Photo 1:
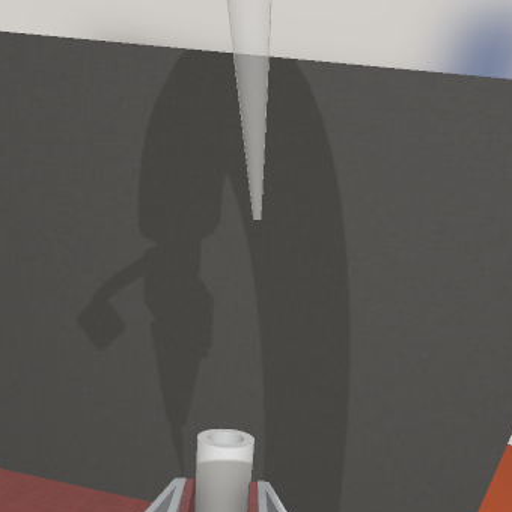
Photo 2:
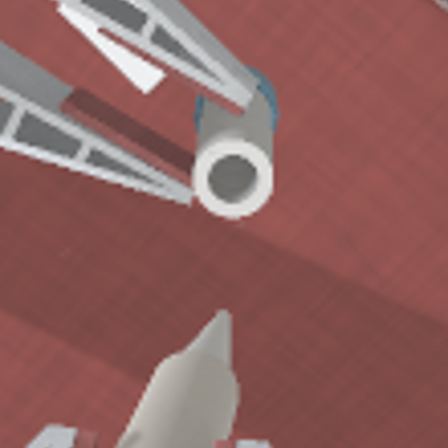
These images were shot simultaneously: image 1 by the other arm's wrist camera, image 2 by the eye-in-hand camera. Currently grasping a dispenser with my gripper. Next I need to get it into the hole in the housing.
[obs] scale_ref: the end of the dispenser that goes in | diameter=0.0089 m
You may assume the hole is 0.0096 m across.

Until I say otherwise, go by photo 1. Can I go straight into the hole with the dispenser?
Not yet. Swing the dispenser's tail end 7 deg to the right and 9 deg further from the camera, pivoting on its tip. Shift the dispenser 3.9 mm to the left and 1.5 mm nearer to the camera. Then guide it straight in.
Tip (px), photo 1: (257,219)
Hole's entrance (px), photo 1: (225,437)
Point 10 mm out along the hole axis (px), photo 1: (228,401)
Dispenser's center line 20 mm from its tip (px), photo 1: (253,104)
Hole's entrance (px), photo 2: (233,179)
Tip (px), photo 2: (223,315)
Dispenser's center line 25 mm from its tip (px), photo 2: (206,360)
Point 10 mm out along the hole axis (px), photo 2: (232,197)
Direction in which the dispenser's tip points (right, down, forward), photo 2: [0.14, -0.35, 0.93]
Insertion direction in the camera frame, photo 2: [0.06, -0.52, 0.85]
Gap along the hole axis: 51.4 mm
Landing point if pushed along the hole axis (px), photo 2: (229,200)
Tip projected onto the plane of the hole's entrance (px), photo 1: (240,437)
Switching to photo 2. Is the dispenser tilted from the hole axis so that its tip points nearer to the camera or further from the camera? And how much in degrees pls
11 deg further
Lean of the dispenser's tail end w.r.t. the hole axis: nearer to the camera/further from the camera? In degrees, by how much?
11 deg nearer
